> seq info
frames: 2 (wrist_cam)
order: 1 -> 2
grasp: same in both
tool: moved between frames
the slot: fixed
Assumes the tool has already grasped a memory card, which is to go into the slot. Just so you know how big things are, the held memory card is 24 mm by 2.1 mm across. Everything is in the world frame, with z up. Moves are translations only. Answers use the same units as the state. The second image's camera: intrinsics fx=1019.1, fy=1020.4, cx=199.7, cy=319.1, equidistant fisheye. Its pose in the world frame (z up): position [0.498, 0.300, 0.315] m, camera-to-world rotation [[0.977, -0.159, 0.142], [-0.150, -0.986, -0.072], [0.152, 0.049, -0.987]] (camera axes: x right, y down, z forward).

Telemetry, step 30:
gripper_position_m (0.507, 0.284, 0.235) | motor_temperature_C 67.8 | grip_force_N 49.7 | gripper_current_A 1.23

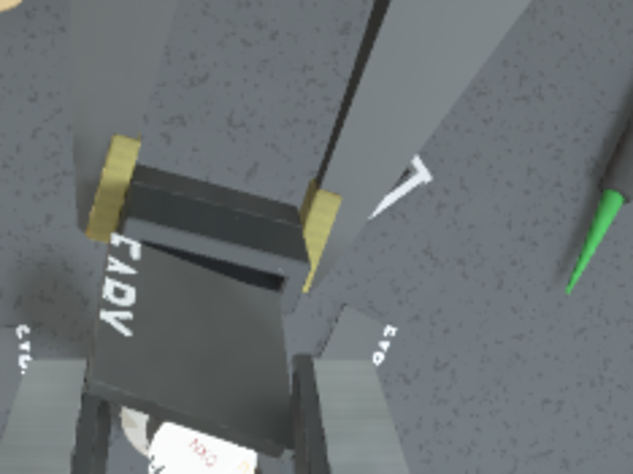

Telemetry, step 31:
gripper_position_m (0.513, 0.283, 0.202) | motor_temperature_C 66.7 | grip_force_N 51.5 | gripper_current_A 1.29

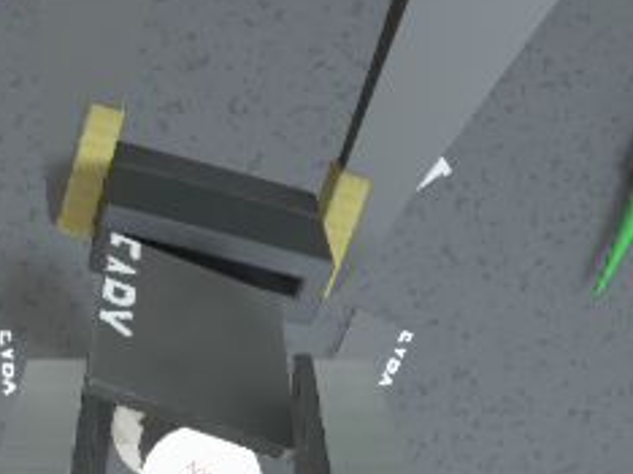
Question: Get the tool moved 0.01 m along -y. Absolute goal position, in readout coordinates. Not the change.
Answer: (0.513, 0.273, 0.202)

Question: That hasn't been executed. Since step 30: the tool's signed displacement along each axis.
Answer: (0.006, -0.001, -0.033)

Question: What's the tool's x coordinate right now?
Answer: 0.513 m
